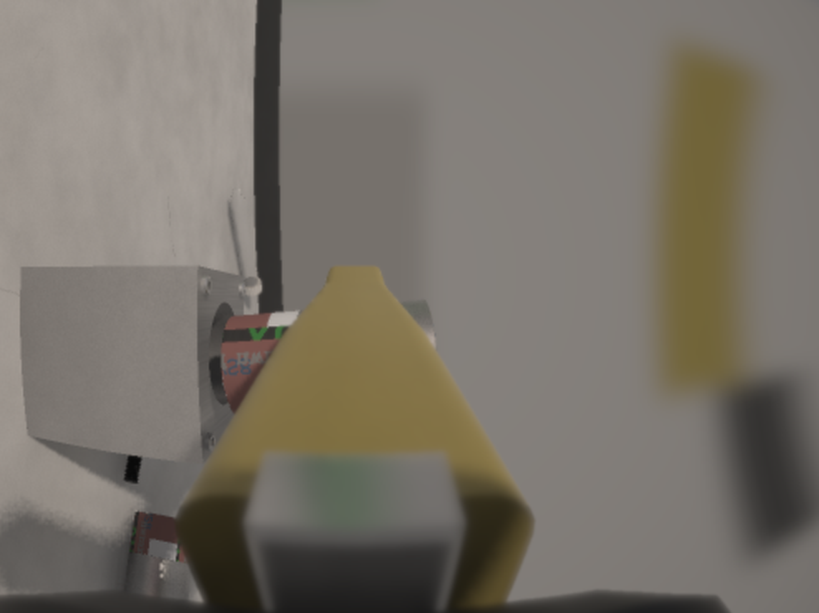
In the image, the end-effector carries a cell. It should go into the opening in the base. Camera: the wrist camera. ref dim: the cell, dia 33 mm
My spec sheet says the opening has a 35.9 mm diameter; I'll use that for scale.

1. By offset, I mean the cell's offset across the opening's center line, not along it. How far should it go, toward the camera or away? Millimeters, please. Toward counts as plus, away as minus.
-11.5 mm
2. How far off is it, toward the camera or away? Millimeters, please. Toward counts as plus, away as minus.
+11.5 mm
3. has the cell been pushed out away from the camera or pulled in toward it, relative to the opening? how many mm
pulled in toward the camera, 11.5 mm
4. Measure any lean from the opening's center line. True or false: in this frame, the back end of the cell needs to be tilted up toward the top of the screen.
False
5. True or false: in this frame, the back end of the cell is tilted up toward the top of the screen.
True
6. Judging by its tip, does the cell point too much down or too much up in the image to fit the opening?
down
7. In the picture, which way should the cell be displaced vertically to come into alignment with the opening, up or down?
Up
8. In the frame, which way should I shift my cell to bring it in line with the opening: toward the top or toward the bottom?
top
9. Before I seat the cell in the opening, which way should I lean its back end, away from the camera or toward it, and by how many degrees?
Away from the camera, by 2 degrees.
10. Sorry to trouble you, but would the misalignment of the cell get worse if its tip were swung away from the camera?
Yes
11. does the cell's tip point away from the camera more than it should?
yes
